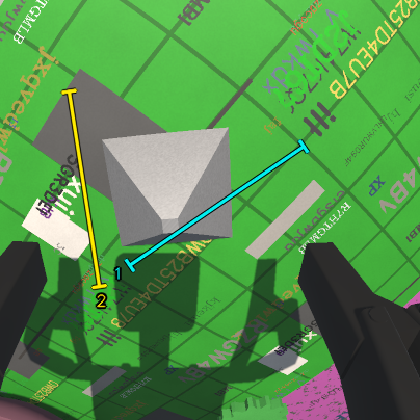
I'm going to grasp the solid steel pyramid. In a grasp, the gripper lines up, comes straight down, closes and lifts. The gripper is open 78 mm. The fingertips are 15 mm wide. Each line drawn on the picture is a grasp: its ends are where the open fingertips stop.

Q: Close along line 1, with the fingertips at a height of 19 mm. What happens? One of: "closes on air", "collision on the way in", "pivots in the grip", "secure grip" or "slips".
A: slips
